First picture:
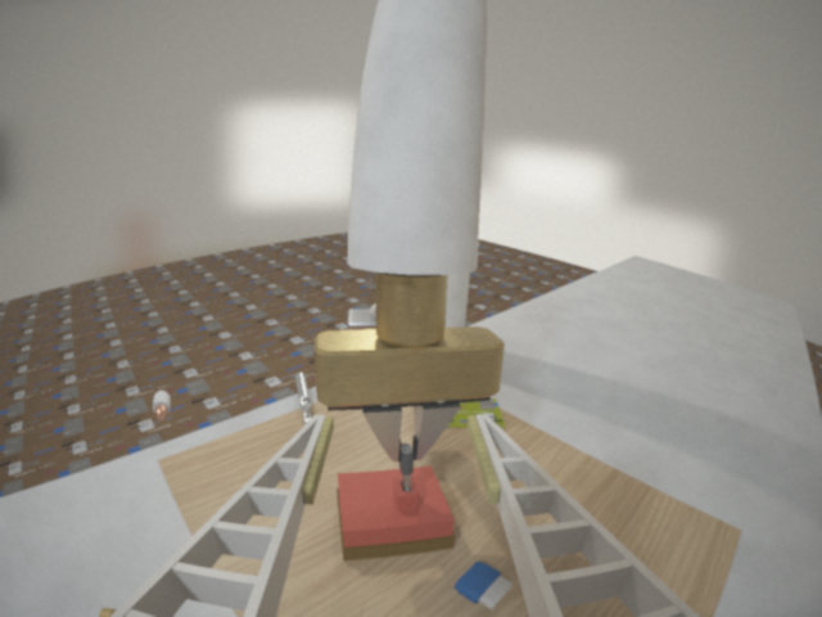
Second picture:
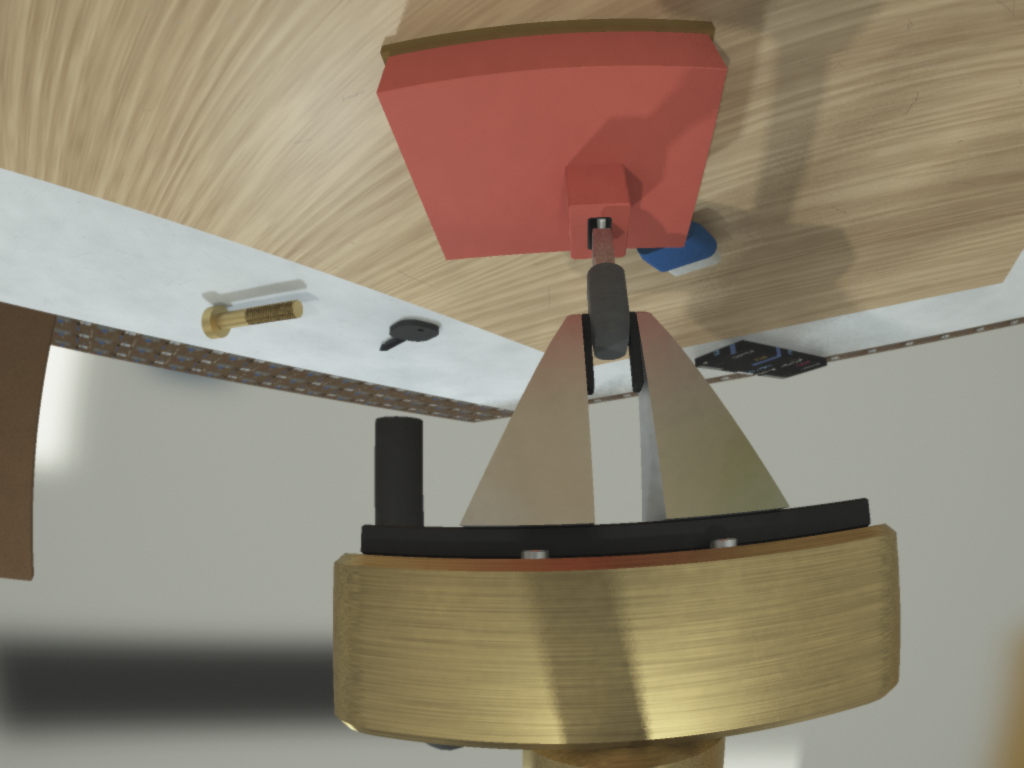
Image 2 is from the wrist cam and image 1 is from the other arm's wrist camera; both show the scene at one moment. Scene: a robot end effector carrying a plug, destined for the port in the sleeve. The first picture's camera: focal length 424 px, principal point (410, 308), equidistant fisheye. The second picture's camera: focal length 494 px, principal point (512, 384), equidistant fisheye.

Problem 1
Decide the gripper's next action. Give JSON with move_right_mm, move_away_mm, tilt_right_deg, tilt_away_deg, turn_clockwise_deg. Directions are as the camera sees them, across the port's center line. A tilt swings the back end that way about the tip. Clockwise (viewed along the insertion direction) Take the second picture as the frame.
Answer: {"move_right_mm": -0.1, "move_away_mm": 0.0, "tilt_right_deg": 0, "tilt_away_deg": 1, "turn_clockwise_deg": 0}
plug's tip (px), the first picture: (405, 482)
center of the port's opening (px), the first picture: (405, 485)
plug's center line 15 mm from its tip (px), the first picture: (405, 465)
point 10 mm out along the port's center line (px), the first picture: (405, 474)
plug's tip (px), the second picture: (600, 242)
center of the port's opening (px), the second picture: (599, 233)
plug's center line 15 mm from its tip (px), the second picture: (606, 292)
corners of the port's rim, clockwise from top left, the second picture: (589, 219), (609, 218), (608, 247), (589, 248)
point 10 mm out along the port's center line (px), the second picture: (602, 265)
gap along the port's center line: 3 mm
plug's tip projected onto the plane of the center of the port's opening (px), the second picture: (599, 233)
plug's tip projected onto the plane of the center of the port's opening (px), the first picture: (405, 485)
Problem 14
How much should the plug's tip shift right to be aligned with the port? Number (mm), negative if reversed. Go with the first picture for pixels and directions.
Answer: 0
